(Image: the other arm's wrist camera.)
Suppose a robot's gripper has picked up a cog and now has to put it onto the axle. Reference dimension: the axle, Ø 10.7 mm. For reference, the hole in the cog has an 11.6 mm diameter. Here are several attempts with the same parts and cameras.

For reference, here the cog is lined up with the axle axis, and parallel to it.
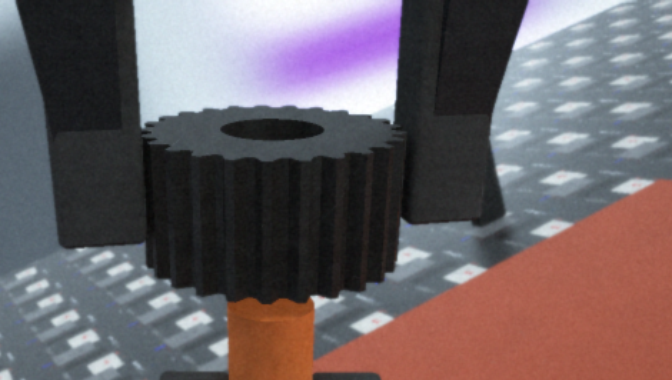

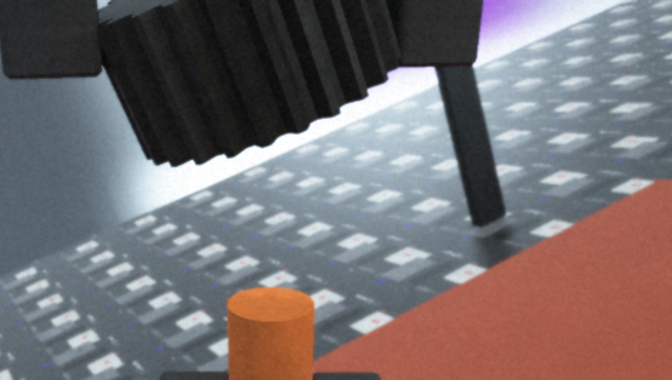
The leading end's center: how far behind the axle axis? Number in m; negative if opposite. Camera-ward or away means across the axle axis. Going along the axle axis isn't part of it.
0.000

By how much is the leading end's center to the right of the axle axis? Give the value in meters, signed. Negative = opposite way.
0.000

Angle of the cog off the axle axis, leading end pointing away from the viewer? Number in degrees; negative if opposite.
+6

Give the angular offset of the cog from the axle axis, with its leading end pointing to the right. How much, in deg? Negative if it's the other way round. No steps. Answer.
+21

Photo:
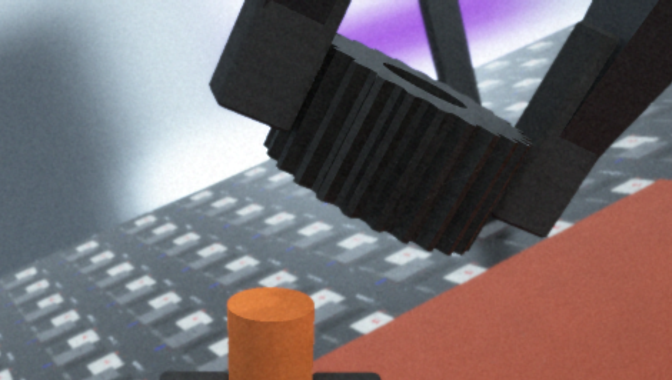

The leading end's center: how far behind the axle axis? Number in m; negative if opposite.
+0.012

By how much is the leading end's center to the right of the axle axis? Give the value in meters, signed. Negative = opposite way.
+0.012

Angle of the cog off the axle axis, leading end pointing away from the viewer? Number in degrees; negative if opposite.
0

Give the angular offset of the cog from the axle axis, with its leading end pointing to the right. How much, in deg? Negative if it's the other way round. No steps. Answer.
-25
